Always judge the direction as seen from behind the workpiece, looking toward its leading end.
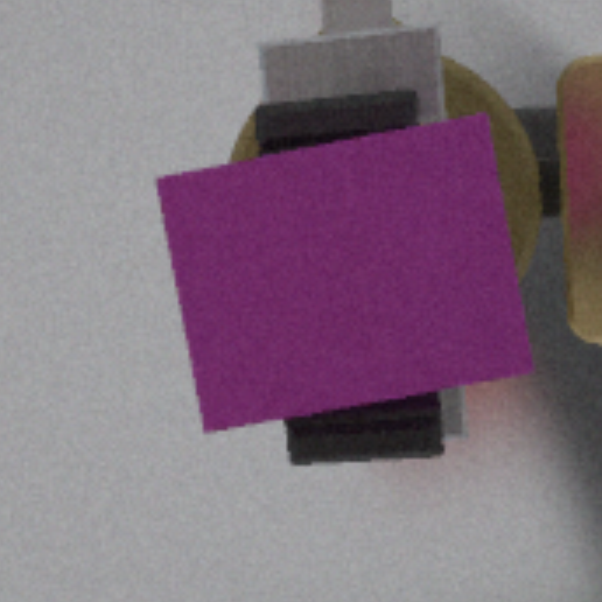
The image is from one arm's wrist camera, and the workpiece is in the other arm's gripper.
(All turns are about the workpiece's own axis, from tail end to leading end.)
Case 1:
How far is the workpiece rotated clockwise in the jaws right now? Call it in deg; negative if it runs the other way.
5.3

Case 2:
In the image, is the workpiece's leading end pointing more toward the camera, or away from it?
toward
